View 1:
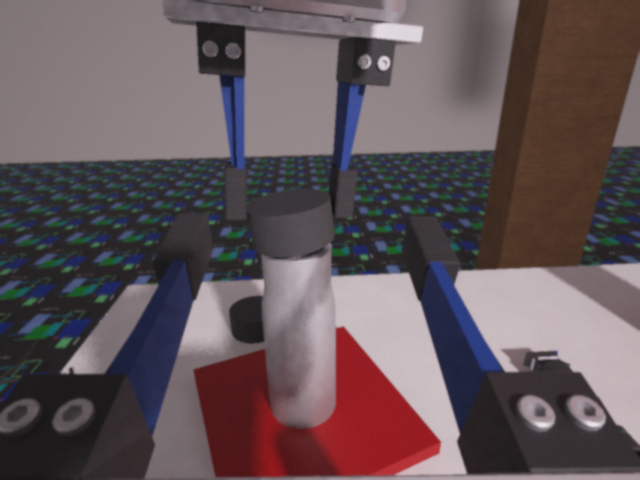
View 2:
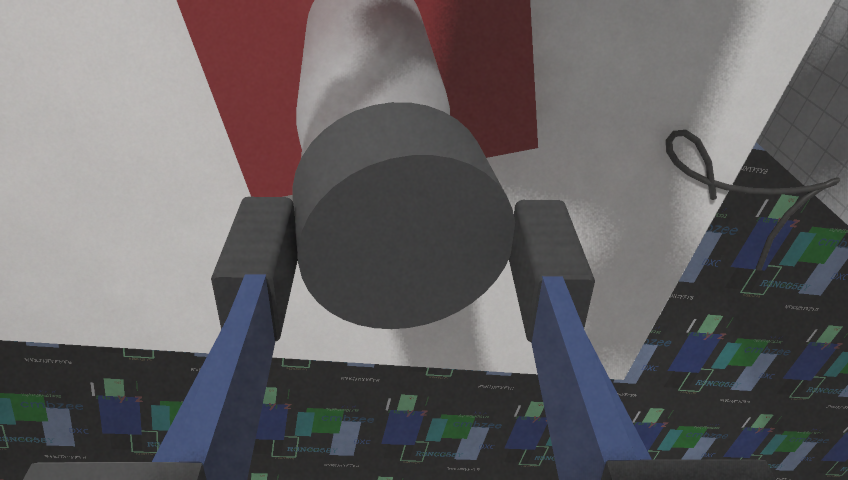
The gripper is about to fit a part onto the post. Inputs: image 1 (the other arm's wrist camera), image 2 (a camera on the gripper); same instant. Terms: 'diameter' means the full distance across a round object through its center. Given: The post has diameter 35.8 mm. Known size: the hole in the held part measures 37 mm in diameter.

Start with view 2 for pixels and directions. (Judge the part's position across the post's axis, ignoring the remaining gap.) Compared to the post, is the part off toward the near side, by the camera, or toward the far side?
Toward the near side, 4.7 mm.

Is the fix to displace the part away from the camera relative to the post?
Yes

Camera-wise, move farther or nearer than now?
Farther

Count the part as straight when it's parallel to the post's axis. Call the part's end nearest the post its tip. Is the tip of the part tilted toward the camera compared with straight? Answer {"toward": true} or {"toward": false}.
{"toward": true}

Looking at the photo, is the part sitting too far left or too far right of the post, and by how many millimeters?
Too far right, 2.2 mm

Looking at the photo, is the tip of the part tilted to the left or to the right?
To the left.
